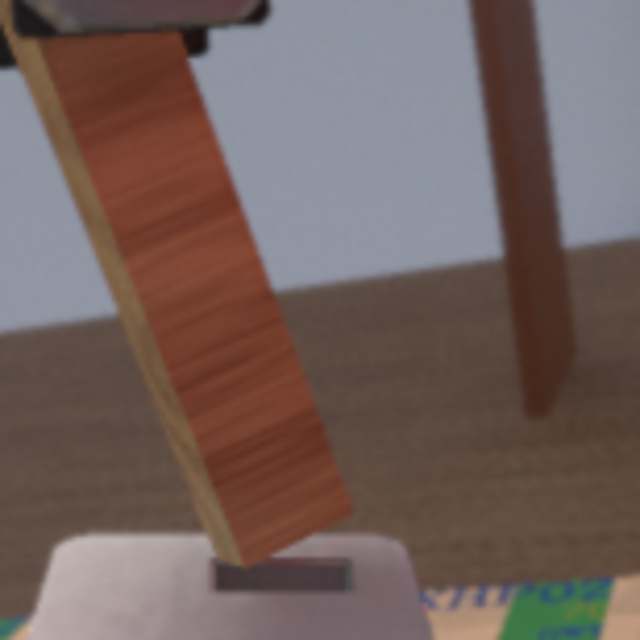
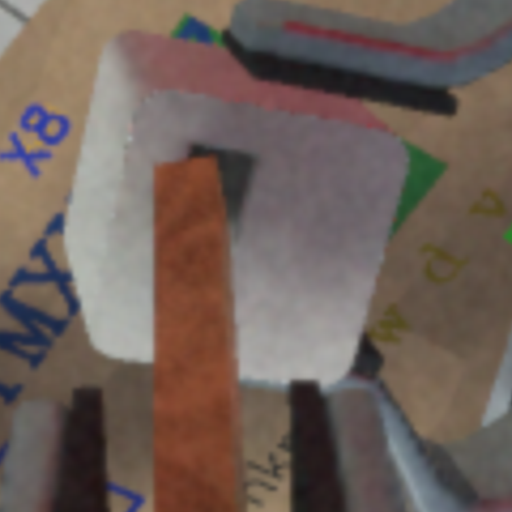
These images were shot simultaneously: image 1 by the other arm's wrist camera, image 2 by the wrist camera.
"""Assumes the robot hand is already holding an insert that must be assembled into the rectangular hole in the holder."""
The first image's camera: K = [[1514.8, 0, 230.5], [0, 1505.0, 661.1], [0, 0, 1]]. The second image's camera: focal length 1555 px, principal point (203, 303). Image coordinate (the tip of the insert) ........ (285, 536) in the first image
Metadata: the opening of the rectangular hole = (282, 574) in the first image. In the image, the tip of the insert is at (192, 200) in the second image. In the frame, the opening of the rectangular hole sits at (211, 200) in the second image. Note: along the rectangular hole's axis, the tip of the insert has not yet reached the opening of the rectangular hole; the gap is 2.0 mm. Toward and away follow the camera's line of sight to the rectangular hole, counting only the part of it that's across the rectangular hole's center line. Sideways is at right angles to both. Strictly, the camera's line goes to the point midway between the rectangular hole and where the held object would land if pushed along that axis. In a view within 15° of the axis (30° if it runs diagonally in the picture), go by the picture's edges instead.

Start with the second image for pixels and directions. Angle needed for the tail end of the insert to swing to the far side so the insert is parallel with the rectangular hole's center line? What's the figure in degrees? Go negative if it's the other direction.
-14
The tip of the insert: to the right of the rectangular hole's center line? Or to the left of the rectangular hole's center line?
left
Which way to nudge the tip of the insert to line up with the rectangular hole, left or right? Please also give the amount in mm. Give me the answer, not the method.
1 mm right
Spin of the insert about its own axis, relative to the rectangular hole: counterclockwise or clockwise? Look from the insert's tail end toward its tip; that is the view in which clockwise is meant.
counterclockwise
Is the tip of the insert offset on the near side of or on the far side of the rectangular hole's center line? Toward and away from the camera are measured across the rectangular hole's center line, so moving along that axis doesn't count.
near side
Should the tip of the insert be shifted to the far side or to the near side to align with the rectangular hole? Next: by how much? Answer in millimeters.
2 mm to the far side
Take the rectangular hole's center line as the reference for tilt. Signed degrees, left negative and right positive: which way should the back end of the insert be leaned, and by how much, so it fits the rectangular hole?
+16°
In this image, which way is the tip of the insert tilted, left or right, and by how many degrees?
Right, 16 degrees
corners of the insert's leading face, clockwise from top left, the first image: (216, 558), (321, 506), (355, 514), (245, 568)
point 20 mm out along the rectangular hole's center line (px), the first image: (286, 276)
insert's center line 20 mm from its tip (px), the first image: (177, 257)
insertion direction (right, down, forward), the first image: [0.00, 0.91, 0.41]
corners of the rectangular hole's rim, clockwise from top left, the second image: (191, 144), (255, 156), (231, 254), (168, 243)
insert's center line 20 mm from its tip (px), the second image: (197, 361)
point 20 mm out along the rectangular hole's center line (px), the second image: (258, 281)
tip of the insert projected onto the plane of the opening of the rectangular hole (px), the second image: (188, 193)
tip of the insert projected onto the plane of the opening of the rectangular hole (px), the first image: (284, 563)
